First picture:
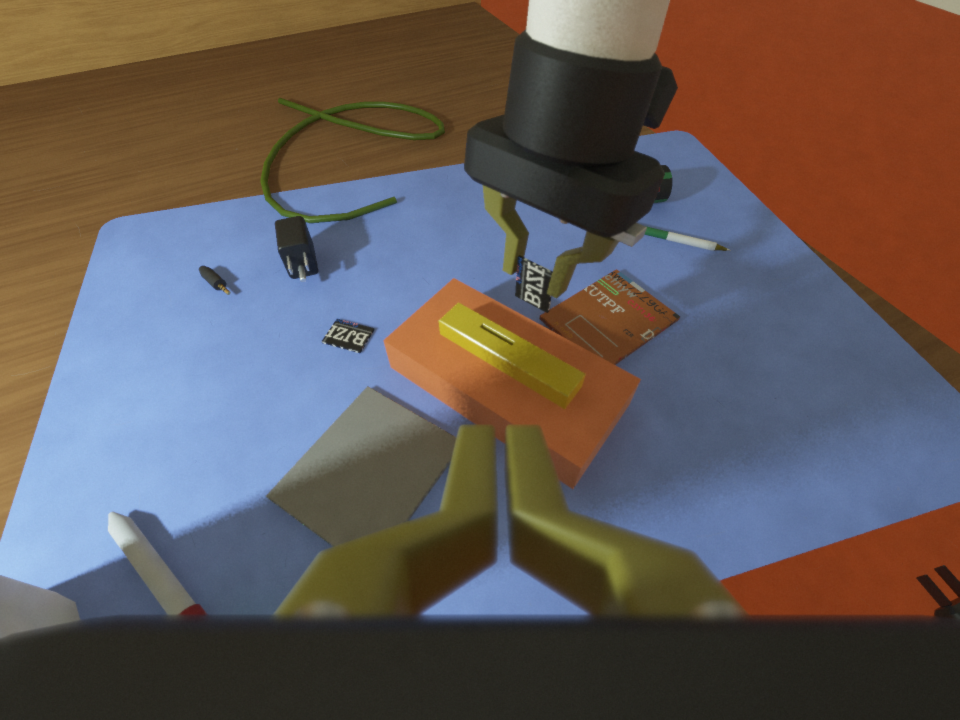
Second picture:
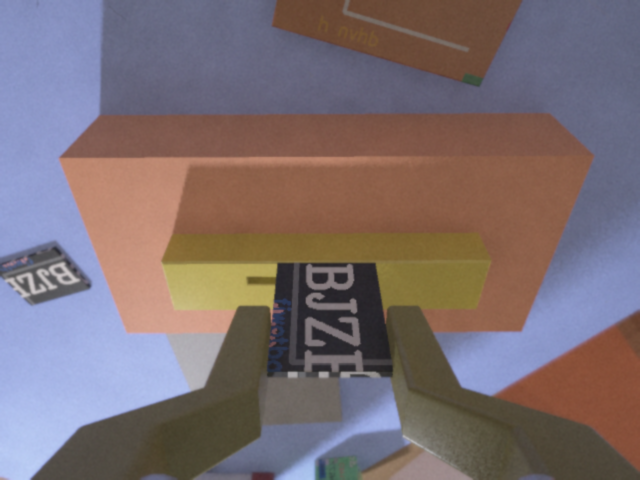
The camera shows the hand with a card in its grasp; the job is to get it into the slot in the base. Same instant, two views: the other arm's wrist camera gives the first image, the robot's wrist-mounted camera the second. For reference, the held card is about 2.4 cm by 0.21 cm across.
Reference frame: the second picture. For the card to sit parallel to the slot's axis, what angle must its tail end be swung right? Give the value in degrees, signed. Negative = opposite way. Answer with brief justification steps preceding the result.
Leading end at [326, 265]
30 mm back along its center line: [329, 366]
If it were straight, that would be at [329, 366]
The difference has a component of 0.0 px left
At about 5.16 px/mm, that's 0.0 / 5.16 = 0.0 mm
Its tail end leans asin(0.0 / 30) = 0° that way
Answer: 0

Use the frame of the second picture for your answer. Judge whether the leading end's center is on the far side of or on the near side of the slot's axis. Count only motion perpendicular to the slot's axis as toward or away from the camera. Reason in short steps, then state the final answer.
The second picture: leading end at [326, 265], slot at [288, 280]
The first picture: leading end at [531, 303], slot at [497, 334]
Let g be the gap along the axis, d the offset away from the second picture's camera, and s the offset to the right in the second picture
s ≈ 10.2 mm
In the second picture it looks -4.4 mm out along the axis: 0.68 g + 0.73 d - 0.04 s = -4.4
In the first picture it looks 19.4 mm out along the axis: 0.64 g - 0.62 d - 0.46 s = 19.4
Solving: g = 17.0 mm, d = -21.3 mm
Answer: near side

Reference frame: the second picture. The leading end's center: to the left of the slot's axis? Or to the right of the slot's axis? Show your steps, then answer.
Leading end at [326, 265], slot at [288, 280]
Gap along the axis ≈ 17.2 mm
Pushed straight in, it lands at [325, 224]
Its miss has a component of 35.1 px right
Scale that way ≈ 3.45 px/mm
Offset = 35.1 / 3.45 = 10.2 mm
Answer: right
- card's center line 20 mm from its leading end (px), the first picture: [534, 280]
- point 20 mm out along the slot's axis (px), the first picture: [497, 313]
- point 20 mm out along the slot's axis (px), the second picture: [285, 331]
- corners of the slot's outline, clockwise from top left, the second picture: [246, 277], [330, 276], [329, 284], [247, 284]
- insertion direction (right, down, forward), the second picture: [0.00, -0.62, 0.79]
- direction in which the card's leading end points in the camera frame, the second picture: [0.00, -0.62, 0.79]
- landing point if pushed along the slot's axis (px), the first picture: [529, 322]
